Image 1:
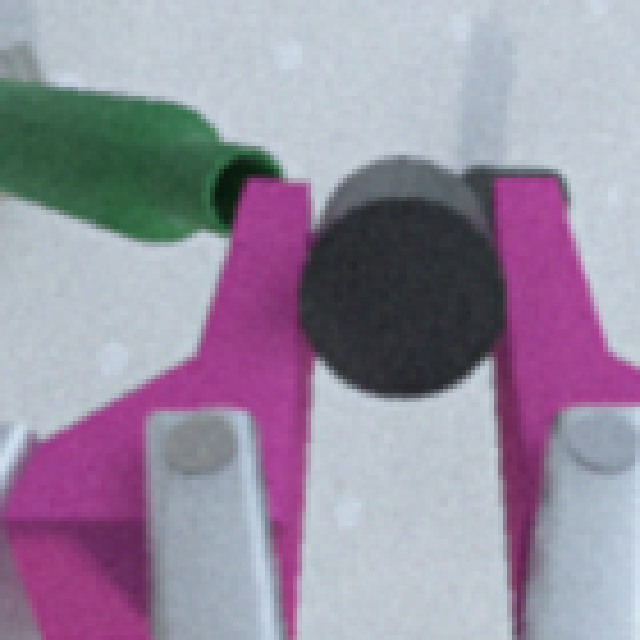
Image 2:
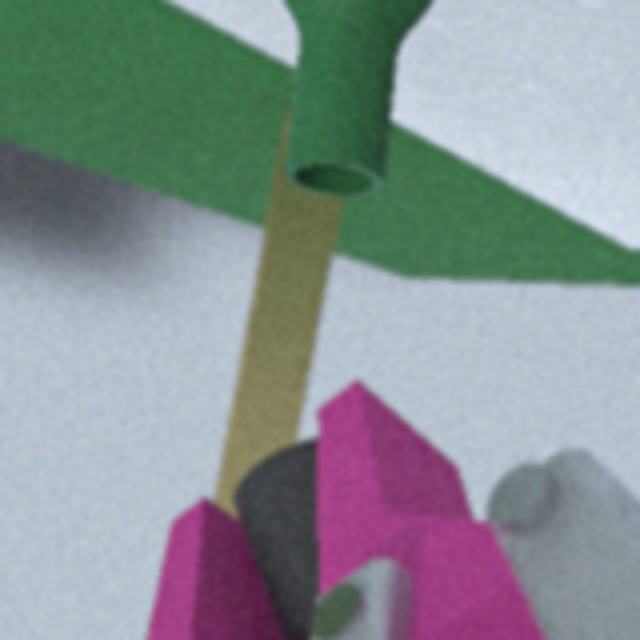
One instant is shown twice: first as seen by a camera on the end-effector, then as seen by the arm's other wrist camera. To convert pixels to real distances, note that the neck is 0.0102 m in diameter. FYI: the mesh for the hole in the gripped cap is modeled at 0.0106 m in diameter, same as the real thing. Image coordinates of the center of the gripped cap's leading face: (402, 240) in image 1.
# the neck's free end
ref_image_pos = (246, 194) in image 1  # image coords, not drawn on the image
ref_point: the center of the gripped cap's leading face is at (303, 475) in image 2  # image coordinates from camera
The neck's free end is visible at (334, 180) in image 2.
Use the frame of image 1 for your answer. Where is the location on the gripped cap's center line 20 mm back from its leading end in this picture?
(402, 296)

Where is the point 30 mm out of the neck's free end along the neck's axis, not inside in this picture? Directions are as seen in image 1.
(409, 233)

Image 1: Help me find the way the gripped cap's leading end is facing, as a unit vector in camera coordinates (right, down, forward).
[-0.01, -0.20, 0.98]

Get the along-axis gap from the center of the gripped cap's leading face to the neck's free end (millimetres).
29.8 mm

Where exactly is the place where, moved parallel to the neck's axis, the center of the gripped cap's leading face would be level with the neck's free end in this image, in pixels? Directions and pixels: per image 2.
(336, 177)

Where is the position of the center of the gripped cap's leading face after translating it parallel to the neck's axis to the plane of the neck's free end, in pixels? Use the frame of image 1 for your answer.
(242, 200)

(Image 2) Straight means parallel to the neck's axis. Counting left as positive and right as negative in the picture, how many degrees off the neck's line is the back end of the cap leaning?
-26°

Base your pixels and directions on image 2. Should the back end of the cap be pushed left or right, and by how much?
Left, 26°

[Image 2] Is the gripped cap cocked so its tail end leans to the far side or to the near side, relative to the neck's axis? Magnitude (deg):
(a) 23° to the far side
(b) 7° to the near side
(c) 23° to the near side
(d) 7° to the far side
c

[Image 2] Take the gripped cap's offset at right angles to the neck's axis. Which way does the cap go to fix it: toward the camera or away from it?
Away from the camera, 0.8 mm.

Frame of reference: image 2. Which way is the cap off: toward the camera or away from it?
Toward the camera, 0.8 mm.

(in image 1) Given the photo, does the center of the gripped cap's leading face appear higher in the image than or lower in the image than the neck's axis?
Lower

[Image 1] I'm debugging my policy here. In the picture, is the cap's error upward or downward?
Downward
